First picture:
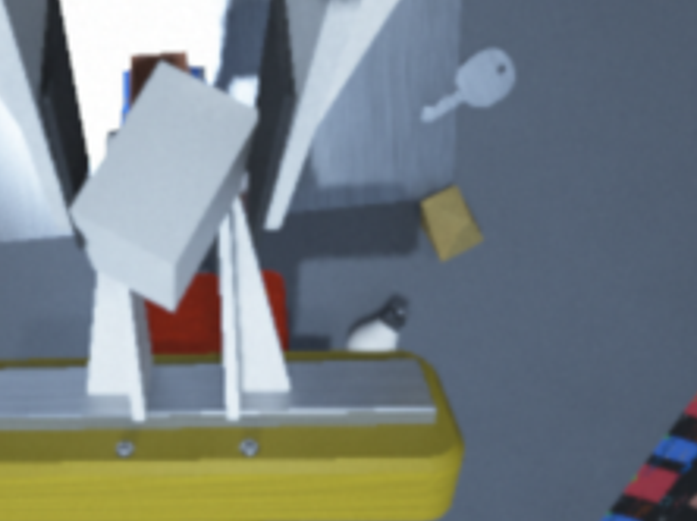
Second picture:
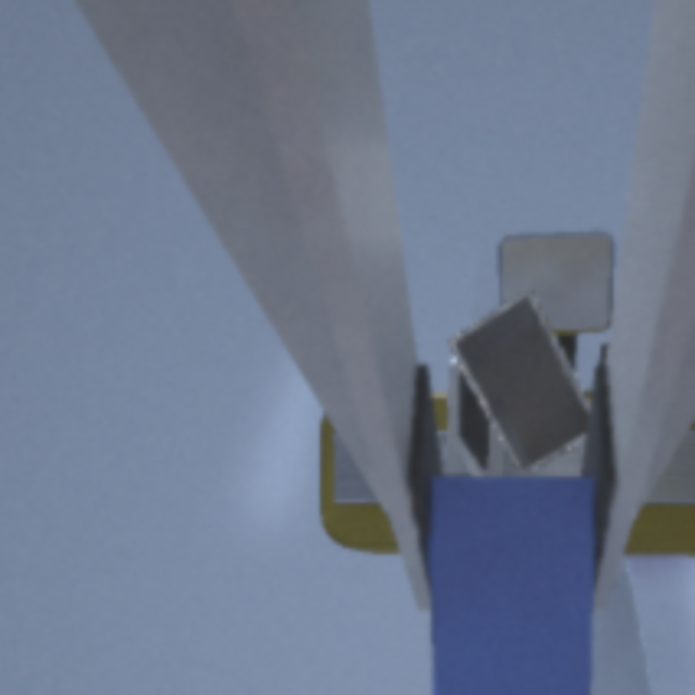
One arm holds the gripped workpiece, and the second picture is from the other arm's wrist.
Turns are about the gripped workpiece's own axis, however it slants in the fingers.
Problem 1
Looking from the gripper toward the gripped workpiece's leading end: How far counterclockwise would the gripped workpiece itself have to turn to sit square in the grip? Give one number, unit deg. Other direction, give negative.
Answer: 29
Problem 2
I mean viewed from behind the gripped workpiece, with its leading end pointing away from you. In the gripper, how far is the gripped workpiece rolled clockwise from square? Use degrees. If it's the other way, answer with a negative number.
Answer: 29
